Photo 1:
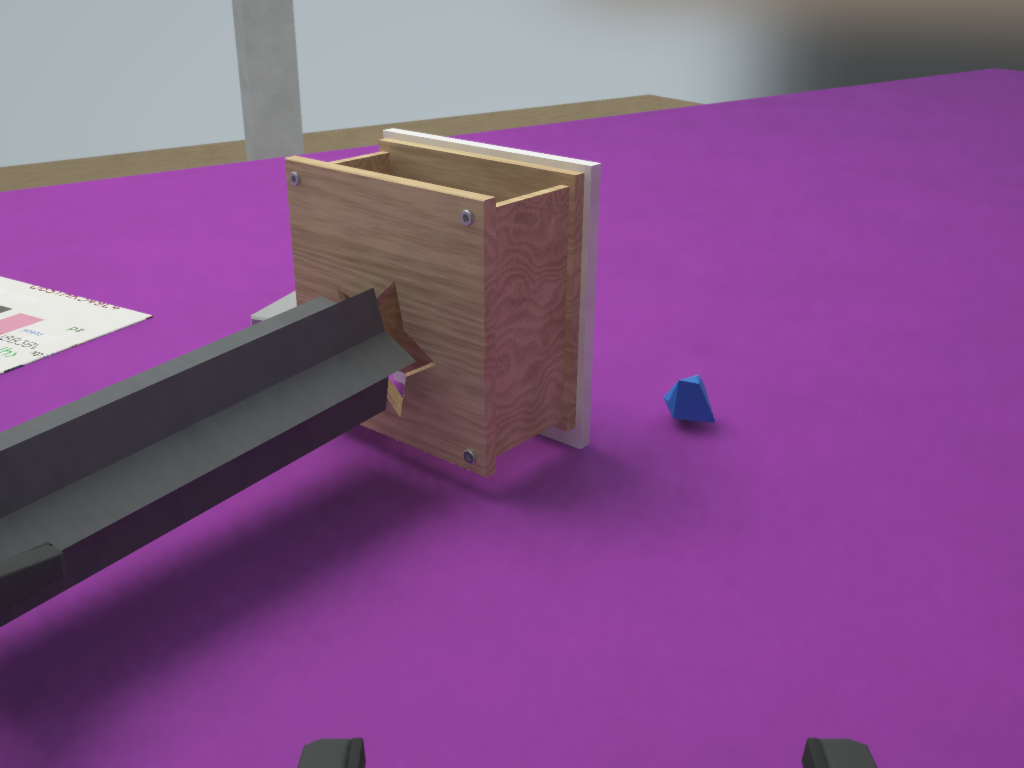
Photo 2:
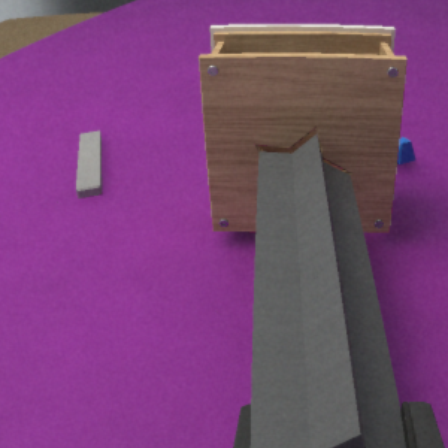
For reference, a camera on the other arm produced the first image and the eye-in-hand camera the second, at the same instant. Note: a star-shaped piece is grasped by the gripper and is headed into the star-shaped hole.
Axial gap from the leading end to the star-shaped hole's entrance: 7.3 mm
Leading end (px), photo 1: (364, 345)
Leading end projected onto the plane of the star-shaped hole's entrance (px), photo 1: (382, 338)
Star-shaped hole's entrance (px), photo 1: (381, 345)
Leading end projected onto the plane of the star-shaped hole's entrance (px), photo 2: (300, 168)

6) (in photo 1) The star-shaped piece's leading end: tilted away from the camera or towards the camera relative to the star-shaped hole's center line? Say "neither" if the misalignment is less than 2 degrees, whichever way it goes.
neither
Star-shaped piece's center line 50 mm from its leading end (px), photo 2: (307, 254)
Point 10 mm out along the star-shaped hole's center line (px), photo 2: (298, 184)

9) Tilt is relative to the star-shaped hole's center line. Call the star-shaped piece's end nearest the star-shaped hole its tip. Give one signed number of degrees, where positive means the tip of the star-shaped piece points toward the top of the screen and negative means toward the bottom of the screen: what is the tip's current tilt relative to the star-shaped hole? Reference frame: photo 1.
4

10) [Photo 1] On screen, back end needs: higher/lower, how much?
Higher, 4°
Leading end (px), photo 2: (300, 176)
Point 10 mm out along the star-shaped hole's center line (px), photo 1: (356, 354)
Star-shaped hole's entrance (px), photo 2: (298, 173)
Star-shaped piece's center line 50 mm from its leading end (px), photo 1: (229, 411)

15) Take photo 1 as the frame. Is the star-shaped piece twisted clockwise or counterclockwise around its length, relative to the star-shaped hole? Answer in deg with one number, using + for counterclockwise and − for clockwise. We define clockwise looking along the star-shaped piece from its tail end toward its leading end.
0

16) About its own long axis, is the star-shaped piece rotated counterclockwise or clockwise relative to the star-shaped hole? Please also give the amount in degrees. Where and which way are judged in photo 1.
0 degrees
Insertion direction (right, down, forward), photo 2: [0.00, -0.55, 0.83]

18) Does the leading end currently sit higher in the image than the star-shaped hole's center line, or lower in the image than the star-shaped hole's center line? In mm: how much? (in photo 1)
Higher, 1.8 mm

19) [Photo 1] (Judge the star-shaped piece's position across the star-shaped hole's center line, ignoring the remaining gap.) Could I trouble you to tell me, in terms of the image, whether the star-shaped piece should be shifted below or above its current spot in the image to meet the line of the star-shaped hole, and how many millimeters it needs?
Below, 1.8 mm

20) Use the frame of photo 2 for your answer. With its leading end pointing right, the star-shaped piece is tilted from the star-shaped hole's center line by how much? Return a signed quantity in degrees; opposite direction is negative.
-3

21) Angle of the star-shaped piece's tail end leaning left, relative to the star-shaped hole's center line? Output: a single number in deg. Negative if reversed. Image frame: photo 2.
-3
